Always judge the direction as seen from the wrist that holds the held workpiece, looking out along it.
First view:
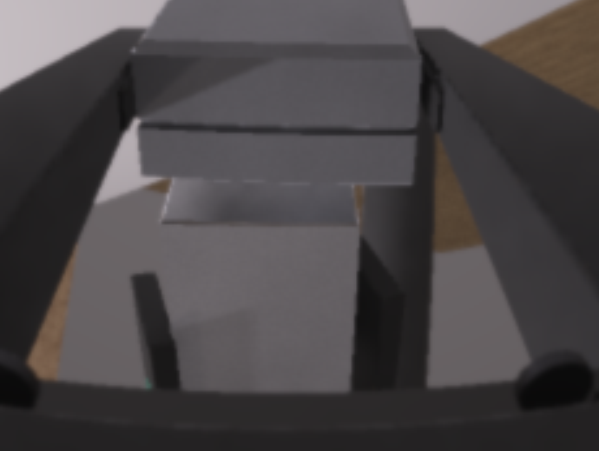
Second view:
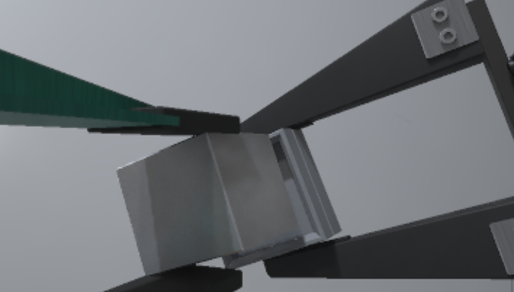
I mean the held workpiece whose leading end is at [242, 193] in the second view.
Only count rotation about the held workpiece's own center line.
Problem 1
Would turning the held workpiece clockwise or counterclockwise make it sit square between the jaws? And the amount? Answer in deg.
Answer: Clockwise, 18.4°

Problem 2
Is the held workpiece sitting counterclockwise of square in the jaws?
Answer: Yes

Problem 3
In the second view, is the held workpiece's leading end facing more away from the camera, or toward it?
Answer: Away
